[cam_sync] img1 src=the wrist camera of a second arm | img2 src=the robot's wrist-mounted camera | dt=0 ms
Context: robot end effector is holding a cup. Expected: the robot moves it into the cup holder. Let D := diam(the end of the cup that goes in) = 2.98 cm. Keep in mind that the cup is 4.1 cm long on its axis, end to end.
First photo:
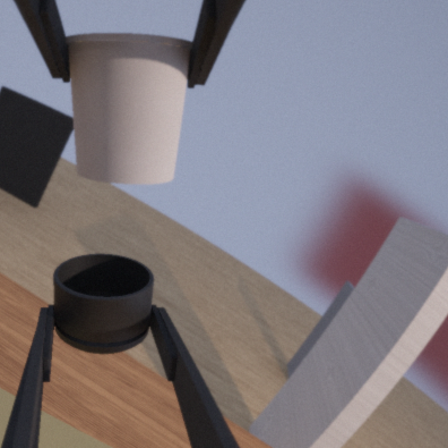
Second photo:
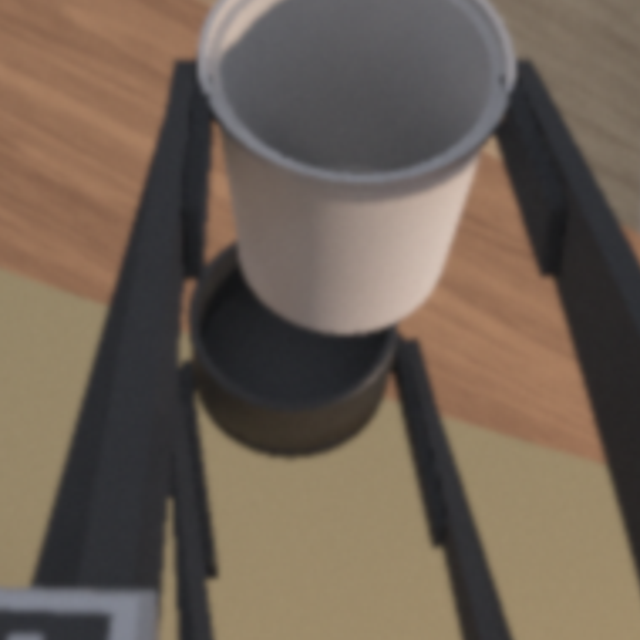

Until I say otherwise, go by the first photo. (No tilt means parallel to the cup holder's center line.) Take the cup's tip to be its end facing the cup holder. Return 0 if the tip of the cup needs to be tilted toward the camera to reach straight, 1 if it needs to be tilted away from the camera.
1
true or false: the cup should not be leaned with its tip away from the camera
false
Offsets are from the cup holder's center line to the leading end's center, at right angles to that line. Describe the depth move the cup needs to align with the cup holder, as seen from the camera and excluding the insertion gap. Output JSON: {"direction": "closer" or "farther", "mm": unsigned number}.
{"direction": "farther", "mm": 9.8}
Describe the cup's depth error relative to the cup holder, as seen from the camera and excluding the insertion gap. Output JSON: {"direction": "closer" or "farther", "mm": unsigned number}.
{"direction": "closer", "mm": 9.8}
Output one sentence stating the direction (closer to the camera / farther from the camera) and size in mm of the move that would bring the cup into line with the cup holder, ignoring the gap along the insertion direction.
Move it 9.8 mm farther from the camera.
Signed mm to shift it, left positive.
5.8 mm
